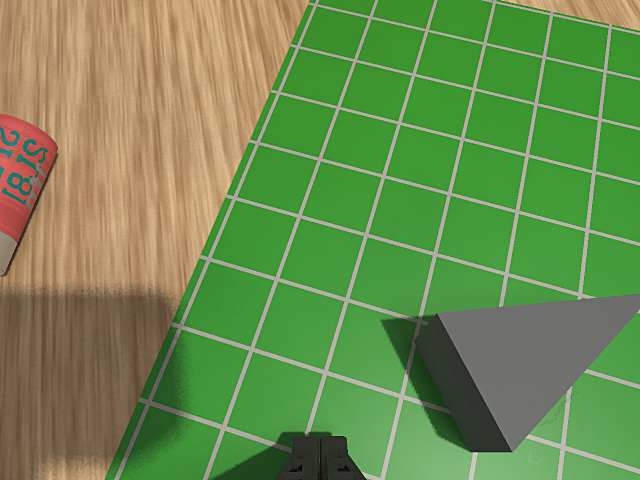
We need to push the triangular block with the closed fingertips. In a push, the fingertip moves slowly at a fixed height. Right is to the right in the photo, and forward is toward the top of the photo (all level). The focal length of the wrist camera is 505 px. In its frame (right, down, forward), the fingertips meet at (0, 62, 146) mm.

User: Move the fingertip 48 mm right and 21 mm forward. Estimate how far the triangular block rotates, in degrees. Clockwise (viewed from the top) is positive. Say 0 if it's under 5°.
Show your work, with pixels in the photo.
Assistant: The push goes from (319, 453) to (477, 378).
In the photo, it goes mostly right.
The center of mass is at (511, 360). Projected to the push's height, it's at (500, 365).
The push's line passes through the center of mass.
Pushing right, through the center of mass, slides it with almost no turn.
Answer: 0
